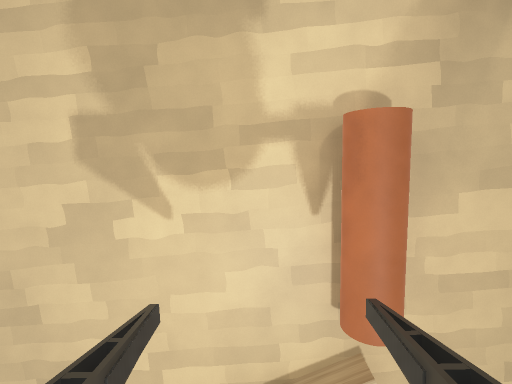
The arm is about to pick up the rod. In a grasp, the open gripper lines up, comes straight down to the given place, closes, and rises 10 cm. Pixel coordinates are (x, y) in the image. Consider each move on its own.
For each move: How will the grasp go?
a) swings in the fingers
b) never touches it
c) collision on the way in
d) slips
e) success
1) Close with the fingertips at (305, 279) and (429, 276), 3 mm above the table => e
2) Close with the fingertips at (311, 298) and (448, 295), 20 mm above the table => e
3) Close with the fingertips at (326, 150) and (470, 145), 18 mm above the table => e
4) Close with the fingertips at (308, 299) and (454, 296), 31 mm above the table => d
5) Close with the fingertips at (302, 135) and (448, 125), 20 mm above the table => e
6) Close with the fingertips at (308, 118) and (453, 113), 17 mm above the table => e
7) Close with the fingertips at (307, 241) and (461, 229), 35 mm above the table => d
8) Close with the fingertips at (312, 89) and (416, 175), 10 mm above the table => d
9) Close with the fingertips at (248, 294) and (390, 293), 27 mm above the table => c
